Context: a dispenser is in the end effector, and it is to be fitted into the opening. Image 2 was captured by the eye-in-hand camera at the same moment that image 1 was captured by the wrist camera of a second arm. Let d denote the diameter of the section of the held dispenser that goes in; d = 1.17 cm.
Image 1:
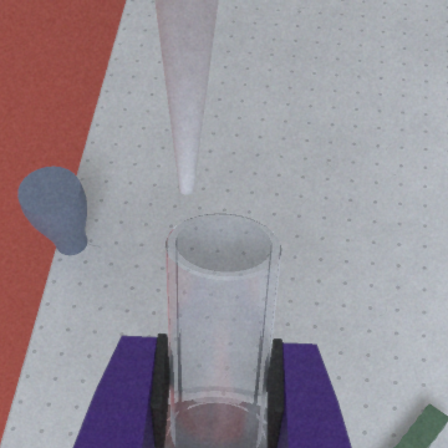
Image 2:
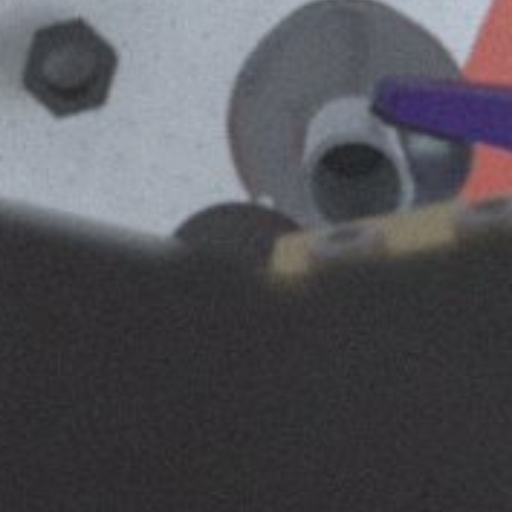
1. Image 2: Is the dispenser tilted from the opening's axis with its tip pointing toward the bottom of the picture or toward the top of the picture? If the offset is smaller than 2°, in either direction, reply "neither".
neither

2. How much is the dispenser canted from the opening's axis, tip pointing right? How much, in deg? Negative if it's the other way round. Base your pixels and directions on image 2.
0

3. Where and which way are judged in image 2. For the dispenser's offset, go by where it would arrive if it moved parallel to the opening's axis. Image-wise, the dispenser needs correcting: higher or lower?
Higher

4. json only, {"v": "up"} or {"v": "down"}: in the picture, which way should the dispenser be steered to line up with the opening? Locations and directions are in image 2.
{"v": "up"}
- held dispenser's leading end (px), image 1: (186, 191)
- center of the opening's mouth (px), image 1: (224, 243)
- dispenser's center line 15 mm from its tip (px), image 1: (186, 103)
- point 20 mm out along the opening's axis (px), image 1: (229, 119)
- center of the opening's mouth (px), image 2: (355, 187)
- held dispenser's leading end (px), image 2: (264, 203)
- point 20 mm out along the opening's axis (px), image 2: (358, 217)
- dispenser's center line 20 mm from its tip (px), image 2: (255, 235)
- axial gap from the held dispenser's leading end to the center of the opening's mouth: 1 mm
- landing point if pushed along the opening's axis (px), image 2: (265, 202)
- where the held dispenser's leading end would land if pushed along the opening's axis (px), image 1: (186, 195)
